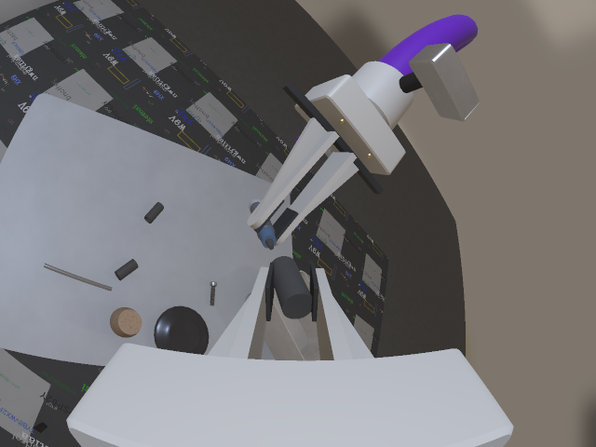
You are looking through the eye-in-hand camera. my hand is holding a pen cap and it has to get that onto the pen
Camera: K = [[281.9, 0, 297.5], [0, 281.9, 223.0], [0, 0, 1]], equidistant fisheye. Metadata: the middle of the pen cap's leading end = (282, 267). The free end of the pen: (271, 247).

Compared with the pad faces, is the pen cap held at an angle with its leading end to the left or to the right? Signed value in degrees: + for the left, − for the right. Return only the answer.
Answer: 14
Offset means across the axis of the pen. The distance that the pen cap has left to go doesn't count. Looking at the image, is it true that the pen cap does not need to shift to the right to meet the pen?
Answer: Yes
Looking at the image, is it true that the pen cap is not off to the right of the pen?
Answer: No
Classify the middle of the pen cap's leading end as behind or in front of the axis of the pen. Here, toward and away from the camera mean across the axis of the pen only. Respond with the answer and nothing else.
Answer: Behind
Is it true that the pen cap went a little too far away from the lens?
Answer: Yes
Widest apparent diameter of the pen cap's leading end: 27 px
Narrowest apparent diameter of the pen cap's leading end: 22 px
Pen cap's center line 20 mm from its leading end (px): (290, 287)
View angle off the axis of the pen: 30 deg
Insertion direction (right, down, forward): [-0.26, -0.40, 0.88]
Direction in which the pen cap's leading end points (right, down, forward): [-0.26, -0.40, 0.88]
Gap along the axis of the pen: 20 mm
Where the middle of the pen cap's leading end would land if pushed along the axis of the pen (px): (276, 251)
